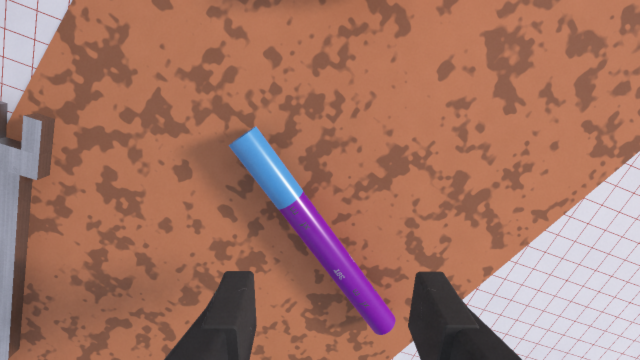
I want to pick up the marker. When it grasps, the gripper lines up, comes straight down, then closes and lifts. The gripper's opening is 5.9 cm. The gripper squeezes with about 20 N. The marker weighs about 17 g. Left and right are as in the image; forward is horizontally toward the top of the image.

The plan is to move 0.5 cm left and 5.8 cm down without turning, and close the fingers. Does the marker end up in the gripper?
Yes

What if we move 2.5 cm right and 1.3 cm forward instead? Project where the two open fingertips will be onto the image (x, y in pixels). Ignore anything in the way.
(322, 269) and (481, 270)

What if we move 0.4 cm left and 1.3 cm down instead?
(250, 277) and (391, 278)

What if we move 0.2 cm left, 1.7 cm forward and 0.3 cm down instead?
(249, 255) and (408, 256)

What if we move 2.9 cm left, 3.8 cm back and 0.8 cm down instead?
(198, 359) and (332, 359)

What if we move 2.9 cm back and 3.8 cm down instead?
(271, 295) and (383, 295)
